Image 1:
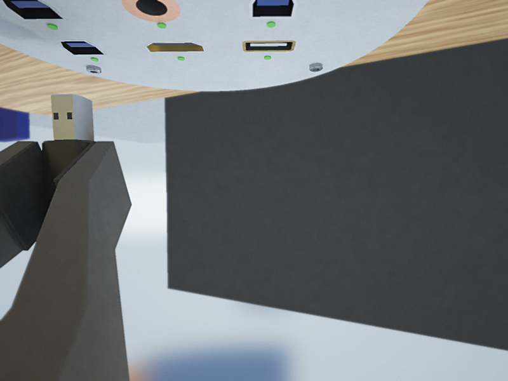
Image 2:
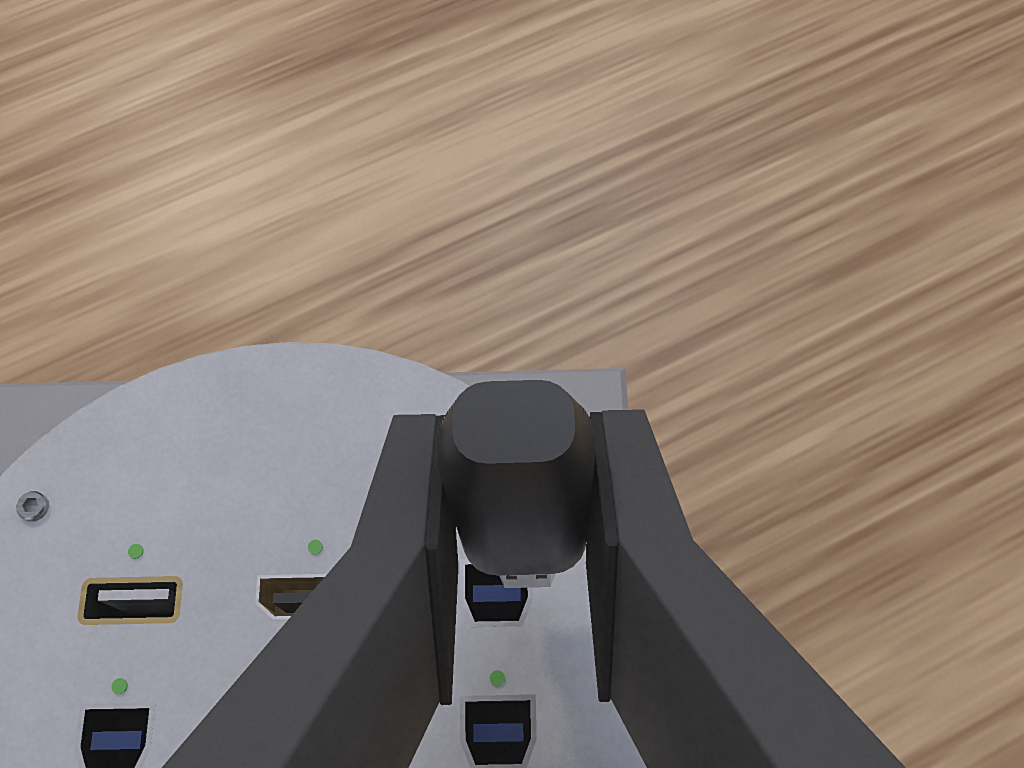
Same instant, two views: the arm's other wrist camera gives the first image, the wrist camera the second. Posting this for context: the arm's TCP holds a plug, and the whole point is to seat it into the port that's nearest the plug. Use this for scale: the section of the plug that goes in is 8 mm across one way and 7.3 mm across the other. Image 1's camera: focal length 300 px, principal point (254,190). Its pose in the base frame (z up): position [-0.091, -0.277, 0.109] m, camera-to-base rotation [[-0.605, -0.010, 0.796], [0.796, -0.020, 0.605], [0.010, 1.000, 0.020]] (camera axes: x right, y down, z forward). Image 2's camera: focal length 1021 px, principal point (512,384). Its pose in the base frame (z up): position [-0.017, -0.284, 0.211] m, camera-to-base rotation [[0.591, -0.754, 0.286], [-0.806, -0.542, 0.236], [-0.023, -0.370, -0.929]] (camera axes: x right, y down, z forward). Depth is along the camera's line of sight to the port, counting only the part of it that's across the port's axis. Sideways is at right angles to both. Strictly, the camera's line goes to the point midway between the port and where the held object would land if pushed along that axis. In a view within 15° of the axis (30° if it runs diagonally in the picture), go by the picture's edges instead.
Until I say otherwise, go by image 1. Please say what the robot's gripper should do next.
Move the plug 0.28 cm right and 0.37 cm closer to the camera. Then guide it straight in.
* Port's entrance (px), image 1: (81,48)
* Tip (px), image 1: (70,97)
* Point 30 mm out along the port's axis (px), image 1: (83,162)
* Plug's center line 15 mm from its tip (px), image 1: (73,152)
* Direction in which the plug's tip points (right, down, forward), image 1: [-0.02, -1.00, -0.06]
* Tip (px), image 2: (527,558)
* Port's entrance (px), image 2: (496,592)
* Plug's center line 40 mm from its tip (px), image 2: (515,444)
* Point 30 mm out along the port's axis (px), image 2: (485,541)
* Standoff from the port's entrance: 1.23 cm
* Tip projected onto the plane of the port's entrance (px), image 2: (527,577)
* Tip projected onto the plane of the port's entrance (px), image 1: (69,51)
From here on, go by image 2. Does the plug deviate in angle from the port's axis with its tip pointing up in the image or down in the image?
Down
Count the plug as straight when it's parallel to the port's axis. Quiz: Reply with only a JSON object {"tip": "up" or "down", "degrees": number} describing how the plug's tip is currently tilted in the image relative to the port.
{"tip": "down", "degrees": 2}
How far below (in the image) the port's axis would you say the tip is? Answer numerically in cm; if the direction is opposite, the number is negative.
-0.19
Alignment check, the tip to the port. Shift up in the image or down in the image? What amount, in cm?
Down, 0.19 cm
